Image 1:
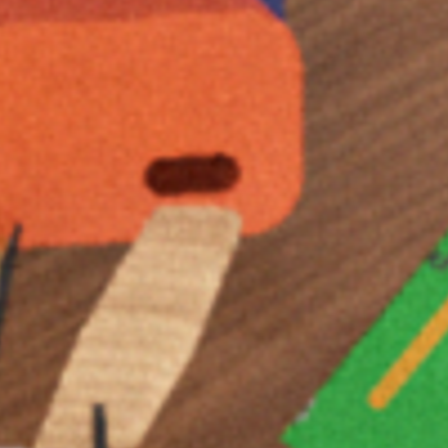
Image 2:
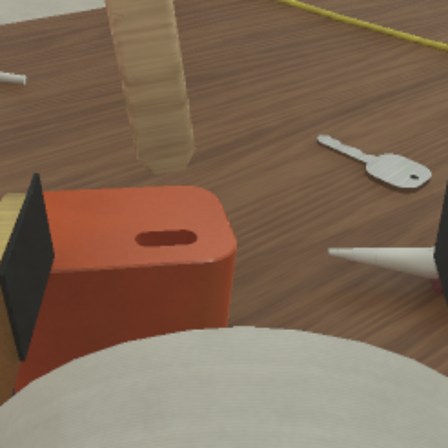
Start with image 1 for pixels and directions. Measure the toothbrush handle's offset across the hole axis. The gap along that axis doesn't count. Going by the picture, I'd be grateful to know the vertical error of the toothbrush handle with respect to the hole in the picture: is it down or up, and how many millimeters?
Down, 1 mm
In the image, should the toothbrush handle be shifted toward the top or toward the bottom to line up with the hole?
Toward the top
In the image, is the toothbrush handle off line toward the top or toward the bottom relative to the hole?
Toward the bottom
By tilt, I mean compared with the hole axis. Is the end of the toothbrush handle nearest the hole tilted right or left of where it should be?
right
